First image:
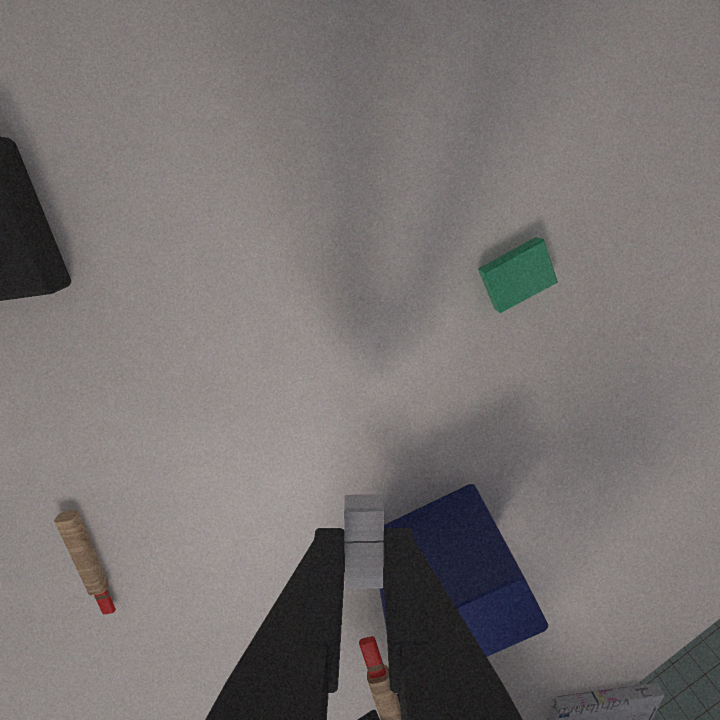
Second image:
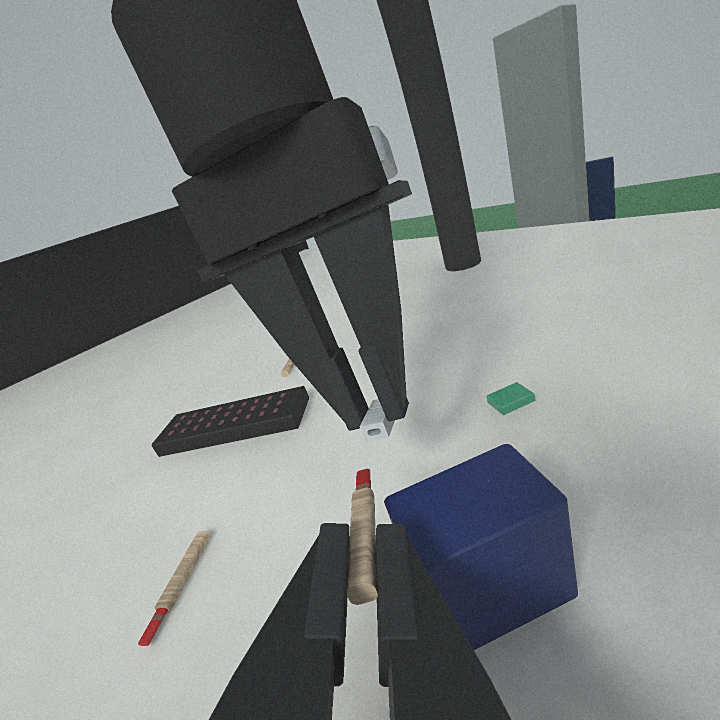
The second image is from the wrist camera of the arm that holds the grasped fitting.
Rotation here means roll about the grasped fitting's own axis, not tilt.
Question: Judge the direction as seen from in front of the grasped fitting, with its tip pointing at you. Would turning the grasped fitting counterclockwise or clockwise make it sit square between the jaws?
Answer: Counterclockwise
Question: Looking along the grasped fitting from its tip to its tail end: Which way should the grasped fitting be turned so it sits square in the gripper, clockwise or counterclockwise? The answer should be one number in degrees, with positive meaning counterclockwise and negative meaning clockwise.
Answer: 20
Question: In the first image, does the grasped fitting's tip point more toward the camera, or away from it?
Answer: Toward
